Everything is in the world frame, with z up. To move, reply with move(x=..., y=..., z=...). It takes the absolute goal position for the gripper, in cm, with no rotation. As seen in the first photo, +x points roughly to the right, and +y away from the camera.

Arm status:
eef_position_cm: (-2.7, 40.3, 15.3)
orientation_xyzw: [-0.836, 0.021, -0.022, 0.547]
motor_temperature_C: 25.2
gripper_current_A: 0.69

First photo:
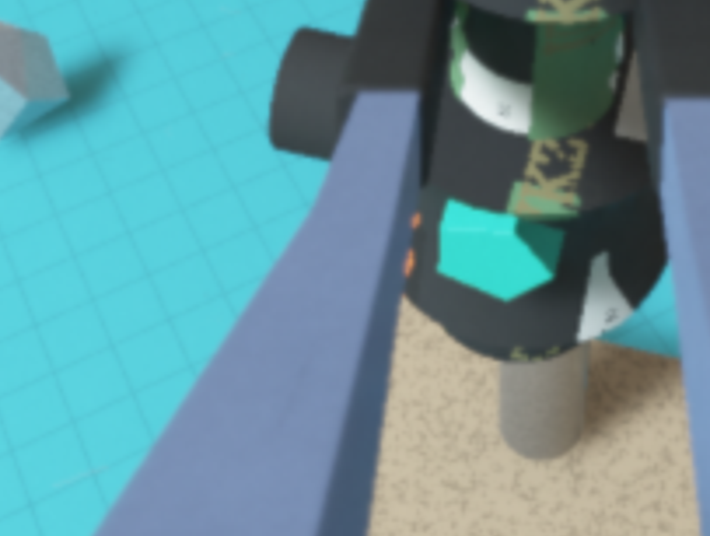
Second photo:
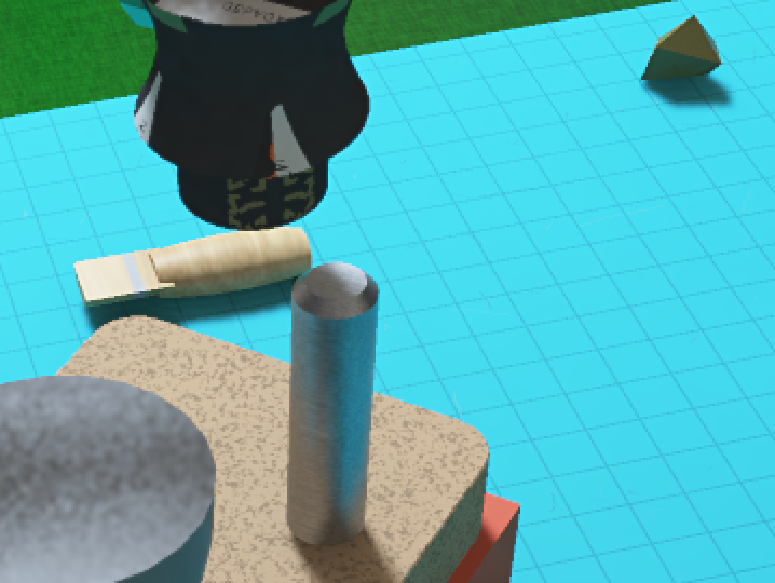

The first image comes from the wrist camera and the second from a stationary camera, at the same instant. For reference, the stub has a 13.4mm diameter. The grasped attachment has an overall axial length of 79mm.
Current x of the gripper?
-2.7
